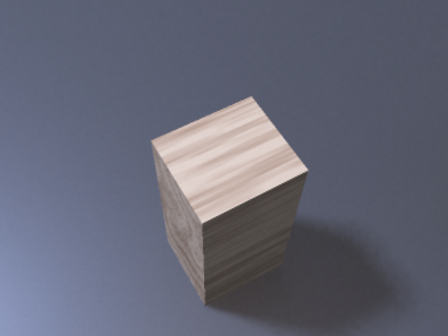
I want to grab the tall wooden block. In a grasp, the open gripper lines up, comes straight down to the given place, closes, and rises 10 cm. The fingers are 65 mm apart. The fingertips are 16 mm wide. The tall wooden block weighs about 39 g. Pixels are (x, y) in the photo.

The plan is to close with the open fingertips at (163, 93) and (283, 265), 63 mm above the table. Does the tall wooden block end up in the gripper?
Yes
